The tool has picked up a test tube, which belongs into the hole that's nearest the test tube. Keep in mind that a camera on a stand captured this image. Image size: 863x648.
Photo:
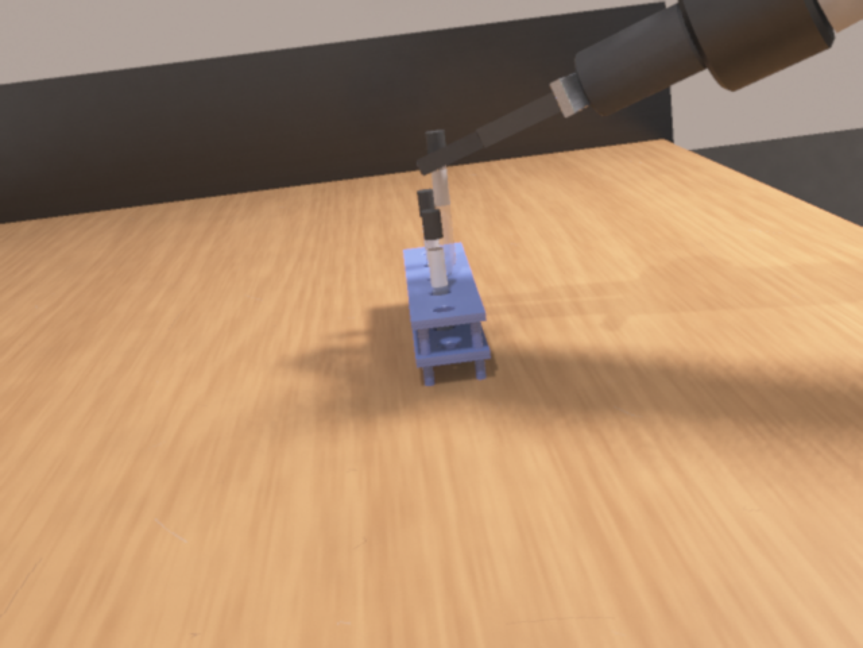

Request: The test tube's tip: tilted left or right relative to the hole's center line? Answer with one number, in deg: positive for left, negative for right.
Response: 1

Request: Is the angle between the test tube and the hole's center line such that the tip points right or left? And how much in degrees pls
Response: 1° left

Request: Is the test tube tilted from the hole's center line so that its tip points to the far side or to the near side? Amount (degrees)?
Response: 1° to the near side

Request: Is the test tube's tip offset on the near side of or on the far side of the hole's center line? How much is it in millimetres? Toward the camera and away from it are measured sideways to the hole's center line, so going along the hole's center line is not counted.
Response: Can't tell exactly from this view: somewhere between 8.0 mm to the near side and 6.0 mm to the far side. I'd look again from closer, or from another side.

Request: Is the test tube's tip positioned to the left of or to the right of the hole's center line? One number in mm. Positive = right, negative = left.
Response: 7.5

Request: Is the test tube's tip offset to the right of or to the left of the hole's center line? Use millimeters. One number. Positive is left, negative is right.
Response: -7.5
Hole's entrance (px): (437, 277)
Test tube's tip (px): (450, 274)
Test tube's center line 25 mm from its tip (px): (445, 231)
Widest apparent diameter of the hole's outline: 20 px
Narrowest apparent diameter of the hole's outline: 5 px
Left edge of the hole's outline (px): (427, 278)
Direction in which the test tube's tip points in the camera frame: [0.11, 0.96, 0.24]
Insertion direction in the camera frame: [0.12, 0.96, 0.27]
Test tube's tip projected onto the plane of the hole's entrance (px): (450, 275)
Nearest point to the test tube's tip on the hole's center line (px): (437, 276)
